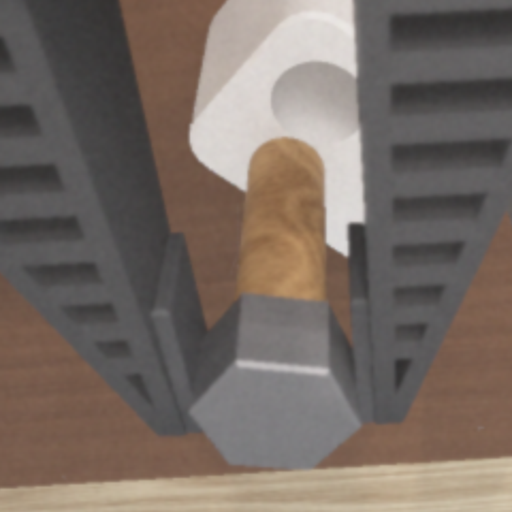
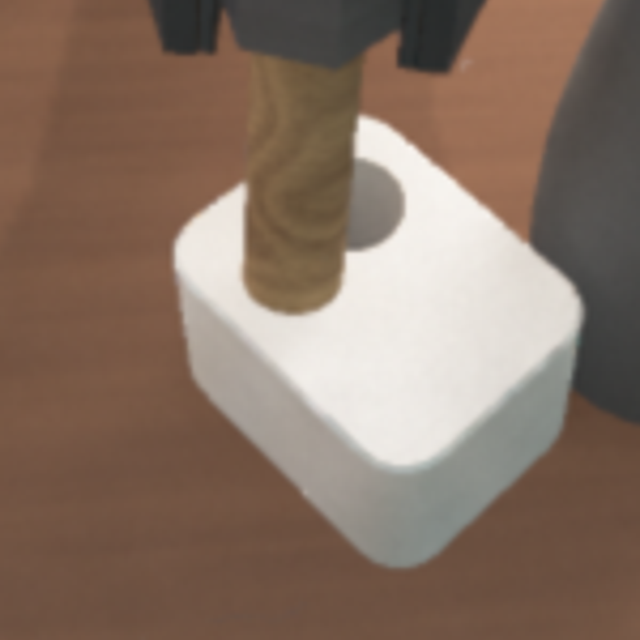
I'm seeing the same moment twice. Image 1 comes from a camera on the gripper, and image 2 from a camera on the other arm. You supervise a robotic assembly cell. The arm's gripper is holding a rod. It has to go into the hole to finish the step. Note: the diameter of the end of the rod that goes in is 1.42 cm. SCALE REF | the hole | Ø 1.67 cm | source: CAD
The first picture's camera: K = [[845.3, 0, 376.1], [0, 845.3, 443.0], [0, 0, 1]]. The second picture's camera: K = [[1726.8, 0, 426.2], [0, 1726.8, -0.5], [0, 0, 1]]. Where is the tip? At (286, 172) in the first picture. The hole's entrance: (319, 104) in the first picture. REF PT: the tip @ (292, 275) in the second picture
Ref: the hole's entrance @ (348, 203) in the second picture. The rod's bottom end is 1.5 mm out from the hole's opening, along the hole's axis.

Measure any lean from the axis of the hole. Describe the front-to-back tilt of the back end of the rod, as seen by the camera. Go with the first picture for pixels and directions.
Leaning toward the camera
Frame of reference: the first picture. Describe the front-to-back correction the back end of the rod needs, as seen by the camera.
Leaning away from the camera
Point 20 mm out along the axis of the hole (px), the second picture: (347, 121)
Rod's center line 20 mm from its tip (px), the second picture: (299, 174)
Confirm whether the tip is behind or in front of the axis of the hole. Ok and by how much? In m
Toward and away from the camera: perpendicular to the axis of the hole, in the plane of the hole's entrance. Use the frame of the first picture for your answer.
0.014 m behind
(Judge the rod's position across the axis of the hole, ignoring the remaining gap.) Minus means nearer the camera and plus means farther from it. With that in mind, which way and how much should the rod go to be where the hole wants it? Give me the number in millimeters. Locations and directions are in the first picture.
-14 mm
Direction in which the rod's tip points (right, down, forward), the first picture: [-0.05, -0.75, 0.66]
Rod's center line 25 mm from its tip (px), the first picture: (283, 253)
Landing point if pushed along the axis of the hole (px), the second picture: (293, 281)
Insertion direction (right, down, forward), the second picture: [-0.03, 0.65, 0.76]
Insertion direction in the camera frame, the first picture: [0.01, -0.86, 0.52]
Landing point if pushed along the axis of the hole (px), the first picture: (287, 167)
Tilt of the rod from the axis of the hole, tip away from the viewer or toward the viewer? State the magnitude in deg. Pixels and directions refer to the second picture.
10° toward
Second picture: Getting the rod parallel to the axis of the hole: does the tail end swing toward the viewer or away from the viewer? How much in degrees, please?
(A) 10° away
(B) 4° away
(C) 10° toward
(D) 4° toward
C
